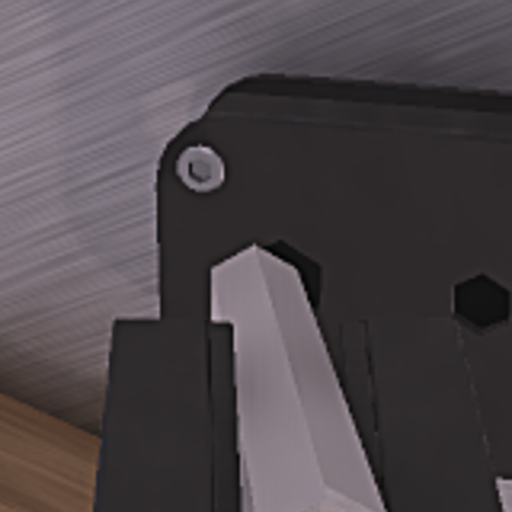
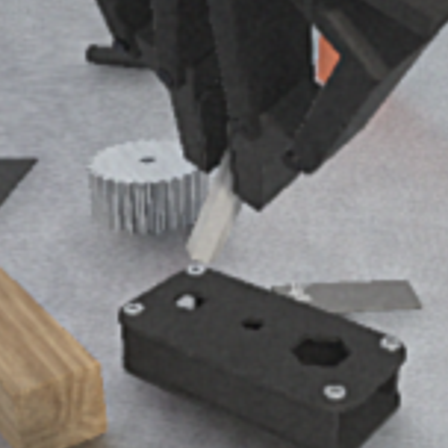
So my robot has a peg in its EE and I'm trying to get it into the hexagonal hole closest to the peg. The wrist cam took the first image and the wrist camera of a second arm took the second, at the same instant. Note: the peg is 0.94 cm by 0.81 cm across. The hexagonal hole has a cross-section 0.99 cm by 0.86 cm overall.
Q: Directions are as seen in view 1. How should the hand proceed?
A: Tilt the peg's rear end 20° left and 8° down in the image, pivoting on its tip. Move the peg 4 mm down in the image. Then slide it straight in.

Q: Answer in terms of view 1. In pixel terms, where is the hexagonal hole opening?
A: (280, 283)

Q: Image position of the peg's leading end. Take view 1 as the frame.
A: (253, 290)

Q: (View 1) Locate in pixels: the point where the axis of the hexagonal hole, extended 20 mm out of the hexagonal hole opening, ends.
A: (225, 365)

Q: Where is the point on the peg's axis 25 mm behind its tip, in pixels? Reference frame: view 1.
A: (274, 373)

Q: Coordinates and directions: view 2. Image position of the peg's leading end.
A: (201, 255)

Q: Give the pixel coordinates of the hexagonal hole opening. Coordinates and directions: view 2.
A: (191, 299)

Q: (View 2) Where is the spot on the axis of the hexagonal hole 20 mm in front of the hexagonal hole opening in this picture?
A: (189, 234)

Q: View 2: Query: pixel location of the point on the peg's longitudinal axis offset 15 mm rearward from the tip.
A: (220, 211)

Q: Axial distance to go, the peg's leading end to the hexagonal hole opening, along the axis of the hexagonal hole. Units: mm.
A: 12 mm

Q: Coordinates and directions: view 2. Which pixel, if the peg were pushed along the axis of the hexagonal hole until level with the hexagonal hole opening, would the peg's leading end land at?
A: (202, 293)

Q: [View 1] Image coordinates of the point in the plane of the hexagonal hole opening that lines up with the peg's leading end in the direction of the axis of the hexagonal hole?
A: (285, 245)

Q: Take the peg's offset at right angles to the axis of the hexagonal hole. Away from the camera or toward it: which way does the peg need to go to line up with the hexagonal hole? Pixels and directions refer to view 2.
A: toward

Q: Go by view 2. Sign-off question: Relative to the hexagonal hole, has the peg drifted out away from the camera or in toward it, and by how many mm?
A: Out away from the camera, 3 mm
